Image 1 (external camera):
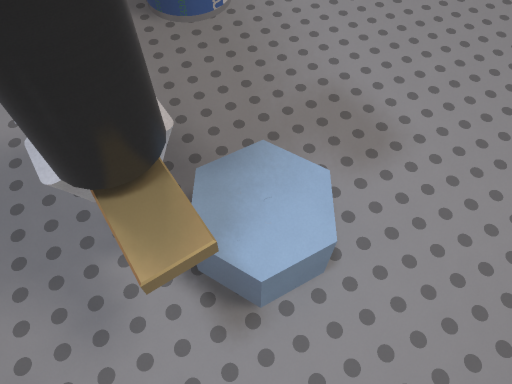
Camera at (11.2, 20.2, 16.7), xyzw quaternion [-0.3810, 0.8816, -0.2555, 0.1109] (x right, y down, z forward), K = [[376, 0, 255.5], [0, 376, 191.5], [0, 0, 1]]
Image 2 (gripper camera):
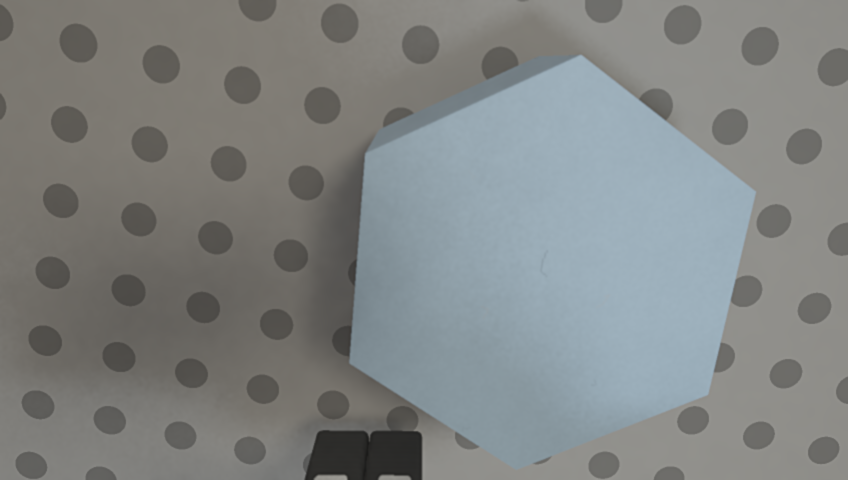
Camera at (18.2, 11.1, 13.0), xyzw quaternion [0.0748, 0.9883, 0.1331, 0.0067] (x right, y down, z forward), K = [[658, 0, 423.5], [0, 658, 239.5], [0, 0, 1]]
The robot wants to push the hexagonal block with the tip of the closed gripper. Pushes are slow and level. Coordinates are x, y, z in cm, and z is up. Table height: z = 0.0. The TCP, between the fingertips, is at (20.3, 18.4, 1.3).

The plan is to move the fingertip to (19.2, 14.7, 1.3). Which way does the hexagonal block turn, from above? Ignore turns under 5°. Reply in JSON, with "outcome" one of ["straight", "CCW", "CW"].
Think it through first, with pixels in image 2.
The push goes from (369, 449) to (392, 268).
In image 2, it goes mostly up.
The center of mass is at (528, 249). Projected to the push's height, it's at (525, 244).
The push's line passes left of the center of mass.
Pushing up, left of the center of mass, turns it clockwise.
Answer: {"outcome": "CW"}
